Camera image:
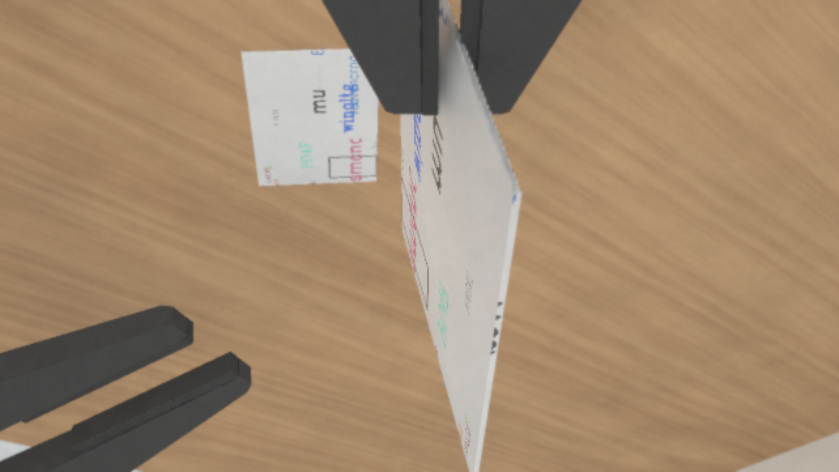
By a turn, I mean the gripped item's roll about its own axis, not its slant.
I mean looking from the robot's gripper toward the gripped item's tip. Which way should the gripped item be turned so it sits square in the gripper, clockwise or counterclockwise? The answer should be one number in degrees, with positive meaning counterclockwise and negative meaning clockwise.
-14
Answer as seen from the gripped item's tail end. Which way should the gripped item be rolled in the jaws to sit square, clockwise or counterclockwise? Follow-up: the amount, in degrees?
Clockwise, 14°
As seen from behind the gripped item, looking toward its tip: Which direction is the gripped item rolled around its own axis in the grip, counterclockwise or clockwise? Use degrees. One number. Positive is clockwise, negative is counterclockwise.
-14
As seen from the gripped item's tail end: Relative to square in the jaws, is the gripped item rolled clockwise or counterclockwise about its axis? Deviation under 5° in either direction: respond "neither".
Counterclockwise
